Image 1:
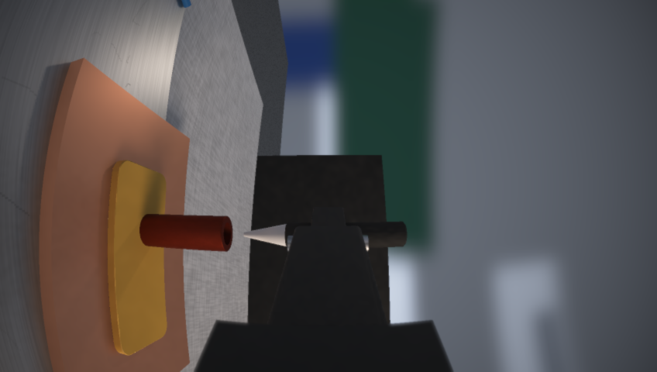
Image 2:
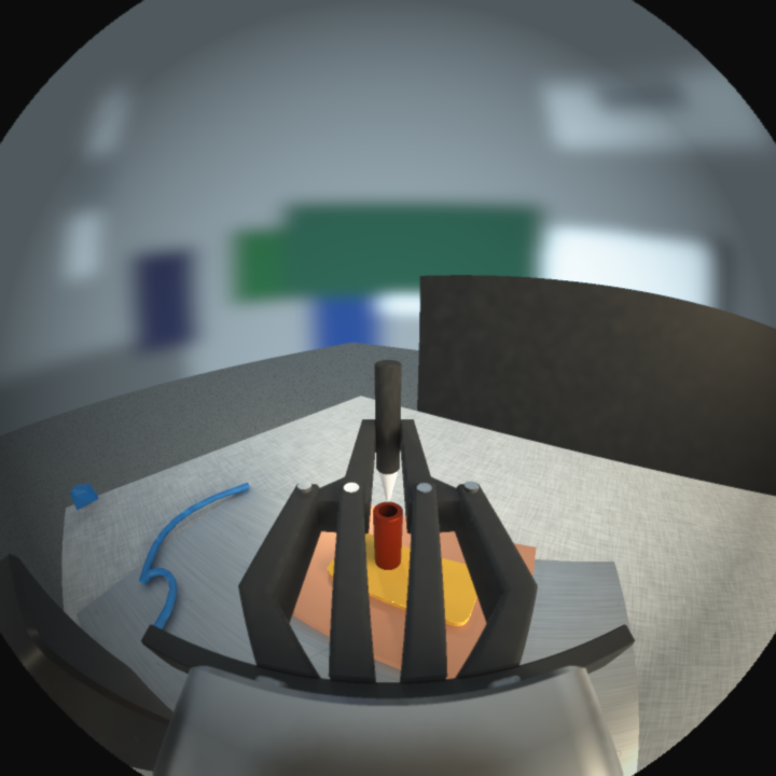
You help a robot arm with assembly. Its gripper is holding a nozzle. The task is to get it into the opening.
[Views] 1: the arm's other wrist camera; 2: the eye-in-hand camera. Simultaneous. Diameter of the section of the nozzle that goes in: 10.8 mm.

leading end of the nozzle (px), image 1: x=244, y=234
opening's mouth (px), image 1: x=227, y=233
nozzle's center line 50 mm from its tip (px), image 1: x=346, y=235
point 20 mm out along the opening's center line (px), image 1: x=266, y=234
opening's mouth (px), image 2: x=387, y=510
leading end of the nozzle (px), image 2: x=388, y=499
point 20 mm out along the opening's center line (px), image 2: x=387, y=484
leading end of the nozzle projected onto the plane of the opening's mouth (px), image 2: x=388, y=510
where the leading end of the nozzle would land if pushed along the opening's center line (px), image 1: x=227, y=233
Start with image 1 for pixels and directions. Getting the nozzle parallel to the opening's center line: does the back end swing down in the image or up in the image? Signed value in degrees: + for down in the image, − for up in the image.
0
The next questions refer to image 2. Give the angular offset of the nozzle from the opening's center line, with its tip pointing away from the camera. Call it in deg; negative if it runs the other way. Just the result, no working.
0
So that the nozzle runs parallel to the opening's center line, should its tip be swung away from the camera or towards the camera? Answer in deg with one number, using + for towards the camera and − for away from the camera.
0
